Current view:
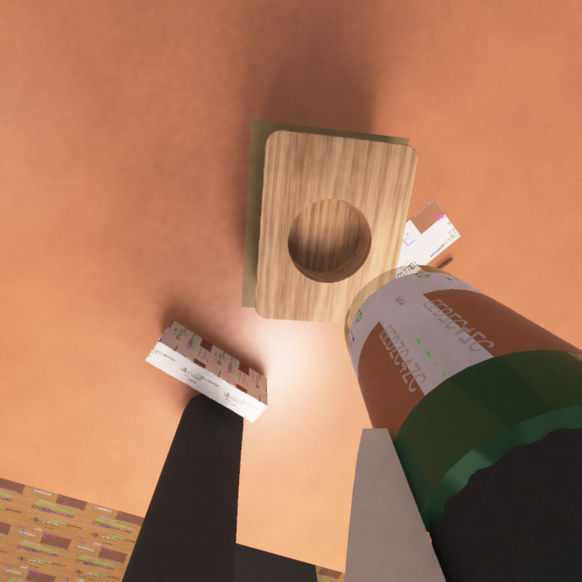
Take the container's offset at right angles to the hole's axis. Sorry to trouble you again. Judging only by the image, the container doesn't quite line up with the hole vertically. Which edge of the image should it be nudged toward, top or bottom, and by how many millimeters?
Top, 19.1 mm
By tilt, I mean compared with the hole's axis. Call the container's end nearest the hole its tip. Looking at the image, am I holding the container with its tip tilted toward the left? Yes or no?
No
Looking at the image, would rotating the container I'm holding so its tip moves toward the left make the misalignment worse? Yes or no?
No
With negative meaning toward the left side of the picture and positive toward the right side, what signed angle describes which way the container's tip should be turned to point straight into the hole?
-5°
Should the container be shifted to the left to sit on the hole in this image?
Yes
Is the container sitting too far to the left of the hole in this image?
No
